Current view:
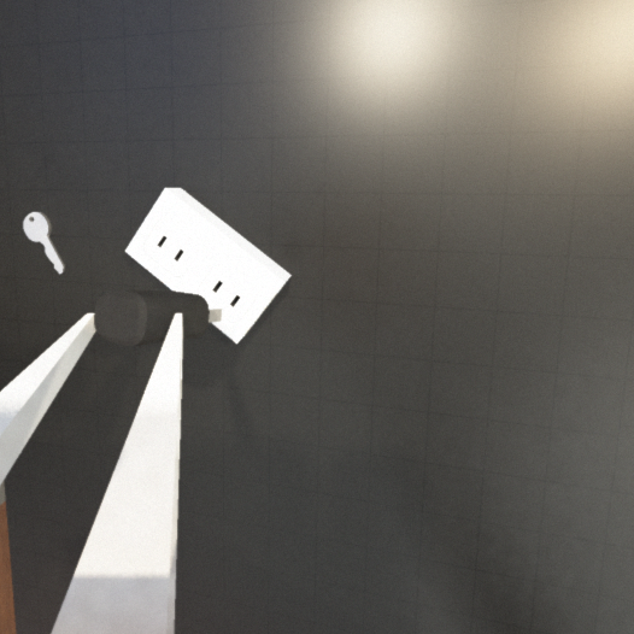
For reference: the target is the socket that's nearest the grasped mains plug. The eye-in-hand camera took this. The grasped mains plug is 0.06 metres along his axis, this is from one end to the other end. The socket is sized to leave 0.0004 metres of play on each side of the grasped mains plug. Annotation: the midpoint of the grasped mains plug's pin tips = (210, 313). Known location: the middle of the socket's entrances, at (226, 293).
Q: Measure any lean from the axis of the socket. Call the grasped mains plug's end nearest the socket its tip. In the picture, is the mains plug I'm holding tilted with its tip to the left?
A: No

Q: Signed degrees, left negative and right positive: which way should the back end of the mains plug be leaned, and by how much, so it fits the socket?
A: +15°
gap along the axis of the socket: 33 mm

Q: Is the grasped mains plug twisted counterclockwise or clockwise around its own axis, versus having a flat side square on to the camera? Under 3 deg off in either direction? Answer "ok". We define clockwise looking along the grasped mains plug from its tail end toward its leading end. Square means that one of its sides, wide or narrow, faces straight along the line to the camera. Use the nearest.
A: clockwise
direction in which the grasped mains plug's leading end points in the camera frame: [0.50, 0.10, 0.86]

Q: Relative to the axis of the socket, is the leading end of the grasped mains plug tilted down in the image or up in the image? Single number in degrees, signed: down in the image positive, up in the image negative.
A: 12

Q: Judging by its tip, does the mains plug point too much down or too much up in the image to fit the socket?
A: down
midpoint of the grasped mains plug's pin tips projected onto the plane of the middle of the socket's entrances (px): (232, 296)

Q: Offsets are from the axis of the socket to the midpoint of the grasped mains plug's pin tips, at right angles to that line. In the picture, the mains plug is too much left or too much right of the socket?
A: Too much right

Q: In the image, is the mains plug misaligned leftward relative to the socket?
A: No

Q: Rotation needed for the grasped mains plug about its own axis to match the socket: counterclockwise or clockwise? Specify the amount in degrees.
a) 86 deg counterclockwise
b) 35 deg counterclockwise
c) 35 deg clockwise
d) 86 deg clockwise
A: c

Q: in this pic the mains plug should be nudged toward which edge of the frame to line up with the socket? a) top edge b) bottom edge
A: a

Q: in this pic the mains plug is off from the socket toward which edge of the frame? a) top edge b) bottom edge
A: b
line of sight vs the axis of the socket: 23 deg
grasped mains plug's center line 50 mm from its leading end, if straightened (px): (163, 348)
